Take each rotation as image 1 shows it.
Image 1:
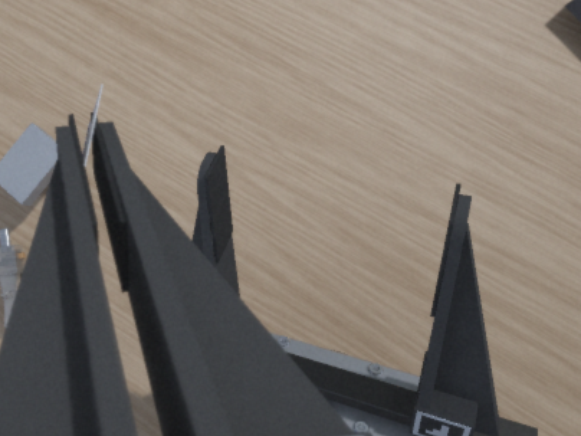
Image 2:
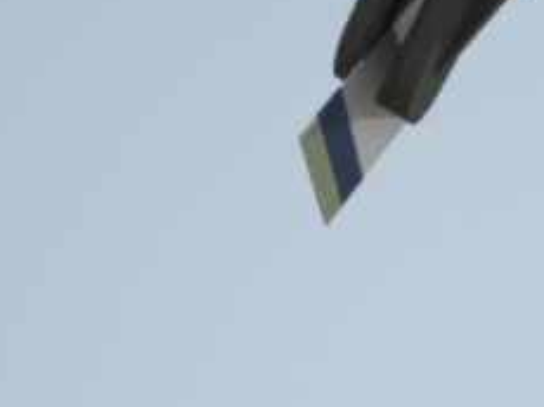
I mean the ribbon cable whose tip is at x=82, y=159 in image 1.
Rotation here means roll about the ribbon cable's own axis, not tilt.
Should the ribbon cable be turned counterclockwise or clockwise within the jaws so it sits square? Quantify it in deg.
18 deg counterclockwise
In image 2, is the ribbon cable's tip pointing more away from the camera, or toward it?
Toward
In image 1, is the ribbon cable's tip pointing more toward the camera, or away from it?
Away
